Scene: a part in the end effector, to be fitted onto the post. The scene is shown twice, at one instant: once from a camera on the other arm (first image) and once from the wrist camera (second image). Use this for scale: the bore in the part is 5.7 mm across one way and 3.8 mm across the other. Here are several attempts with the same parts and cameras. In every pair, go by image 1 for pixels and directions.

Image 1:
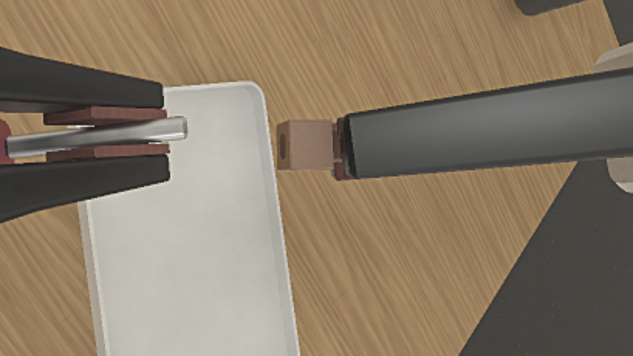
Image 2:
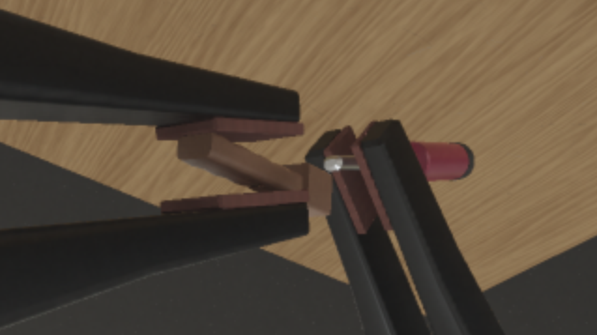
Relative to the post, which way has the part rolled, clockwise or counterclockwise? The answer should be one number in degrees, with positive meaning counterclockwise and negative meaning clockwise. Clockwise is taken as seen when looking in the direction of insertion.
-5
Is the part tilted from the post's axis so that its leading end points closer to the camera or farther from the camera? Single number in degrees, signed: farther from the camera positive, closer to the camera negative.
-15
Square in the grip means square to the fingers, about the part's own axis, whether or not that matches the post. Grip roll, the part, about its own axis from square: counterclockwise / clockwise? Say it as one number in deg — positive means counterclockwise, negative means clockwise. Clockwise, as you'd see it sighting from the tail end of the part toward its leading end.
-1
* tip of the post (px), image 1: (187, 127)

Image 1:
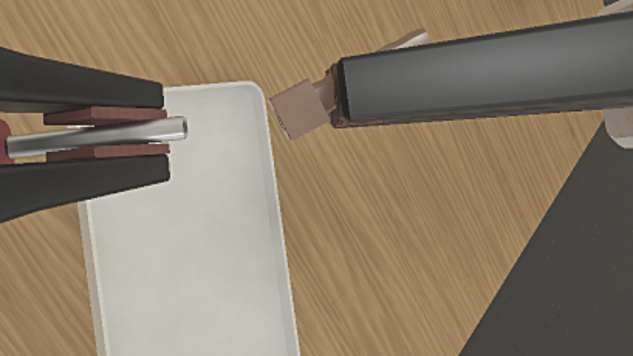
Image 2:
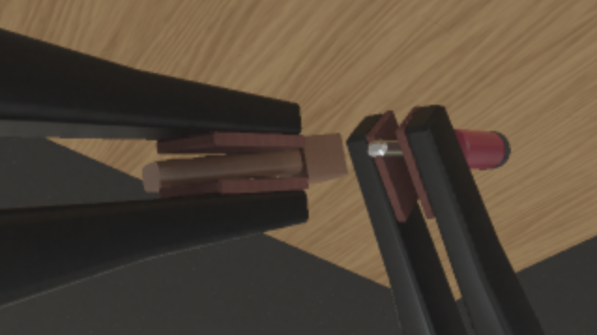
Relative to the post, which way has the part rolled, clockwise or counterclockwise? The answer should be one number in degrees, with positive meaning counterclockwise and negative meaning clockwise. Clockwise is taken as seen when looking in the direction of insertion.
+2
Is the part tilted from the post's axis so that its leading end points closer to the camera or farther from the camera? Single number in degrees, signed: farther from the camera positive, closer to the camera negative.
+1
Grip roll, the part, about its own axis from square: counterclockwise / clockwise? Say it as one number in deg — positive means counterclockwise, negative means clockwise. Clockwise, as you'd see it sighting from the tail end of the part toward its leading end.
+6
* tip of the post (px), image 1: (187, 127)
